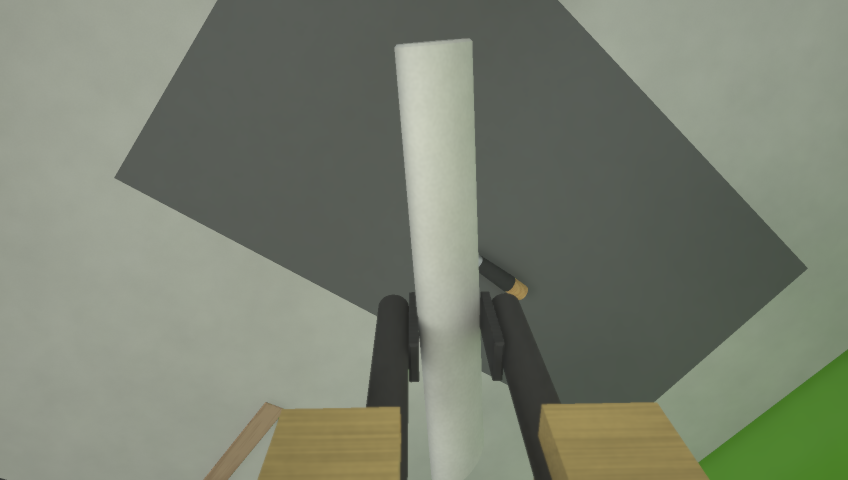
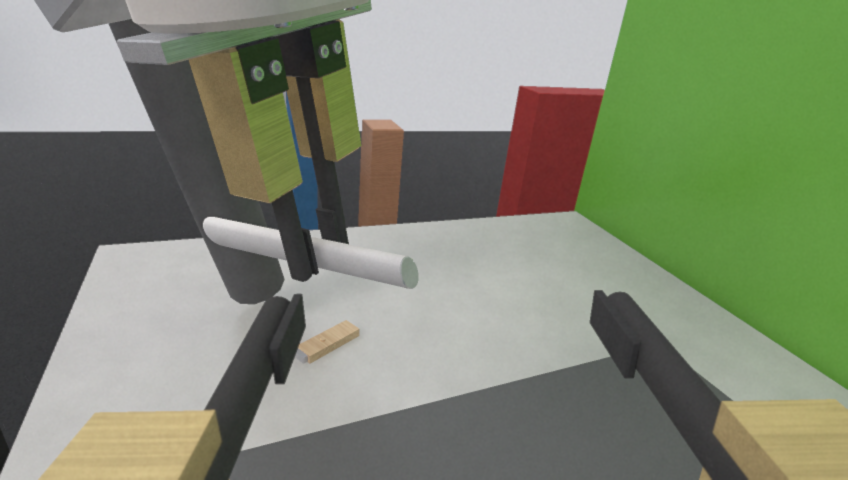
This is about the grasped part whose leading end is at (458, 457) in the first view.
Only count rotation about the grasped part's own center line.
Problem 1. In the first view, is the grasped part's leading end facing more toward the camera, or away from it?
Away
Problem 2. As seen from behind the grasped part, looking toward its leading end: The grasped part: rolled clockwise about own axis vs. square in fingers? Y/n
Yes
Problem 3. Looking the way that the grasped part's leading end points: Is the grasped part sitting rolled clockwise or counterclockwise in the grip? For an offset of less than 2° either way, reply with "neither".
Clockwise
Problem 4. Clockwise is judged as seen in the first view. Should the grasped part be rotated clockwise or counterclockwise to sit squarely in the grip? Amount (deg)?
Counterclockwise, 32°
